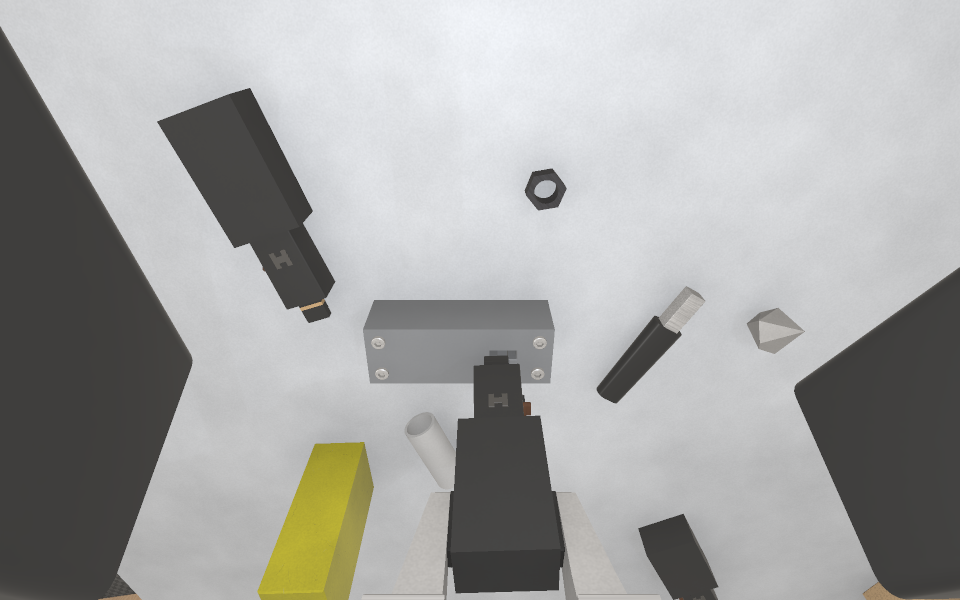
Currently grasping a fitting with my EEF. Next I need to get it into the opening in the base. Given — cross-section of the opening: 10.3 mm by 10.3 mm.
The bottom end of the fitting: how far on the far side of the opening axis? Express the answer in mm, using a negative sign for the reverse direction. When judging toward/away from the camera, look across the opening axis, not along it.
0.6
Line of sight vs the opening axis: 36°
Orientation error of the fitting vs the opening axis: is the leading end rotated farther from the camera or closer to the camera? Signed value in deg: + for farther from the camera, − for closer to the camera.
0
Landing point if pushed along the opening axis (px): (496, 363)
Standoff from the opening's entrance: 0.9 mm
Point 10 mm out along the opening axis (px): (504, 377)
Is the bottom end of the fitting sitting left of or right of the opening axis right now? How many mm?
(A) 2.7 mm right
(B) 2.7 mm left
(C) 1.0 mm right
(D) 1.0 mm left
B
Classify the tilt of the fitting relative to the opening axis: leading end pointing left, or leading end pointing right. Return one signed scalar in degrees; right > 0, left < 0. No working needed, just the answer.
0
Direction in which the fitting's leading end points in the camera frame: [0.00, -0.49, 0.87]
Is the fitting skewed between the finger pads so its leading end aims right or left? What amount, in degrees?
0°
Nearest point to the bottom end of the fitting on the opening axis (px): (503, 363)
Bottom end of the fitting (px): (496, 365)
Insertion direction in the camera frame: [0.00, -0.49, 0.87]
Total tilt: 0°
